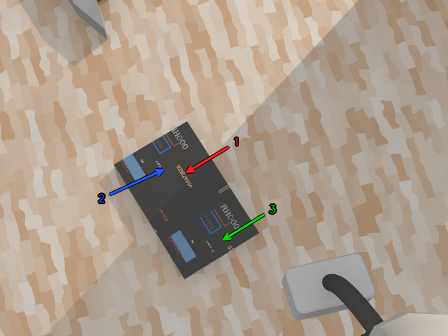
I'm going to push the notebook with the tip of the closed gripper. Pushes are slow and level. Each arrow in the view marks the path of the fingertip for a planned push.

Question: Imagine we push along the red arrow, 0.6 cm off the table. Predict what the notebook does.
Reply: It slides, and turns counterclockwise by about 15° (seen from above).
